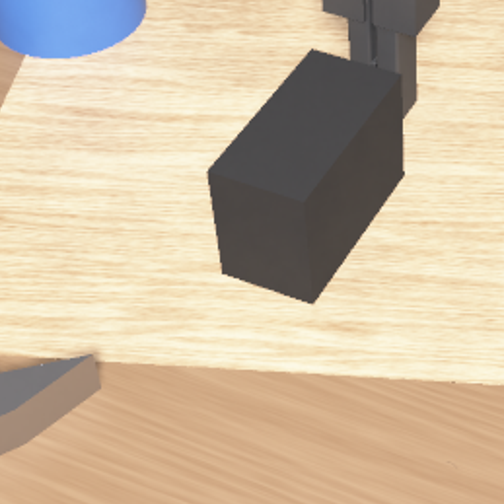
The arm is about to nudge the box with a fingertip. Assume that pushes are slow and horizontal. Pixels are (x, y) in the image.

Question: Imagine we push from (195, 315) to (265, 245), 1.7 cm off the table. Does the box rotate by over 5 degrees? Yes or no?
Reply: No
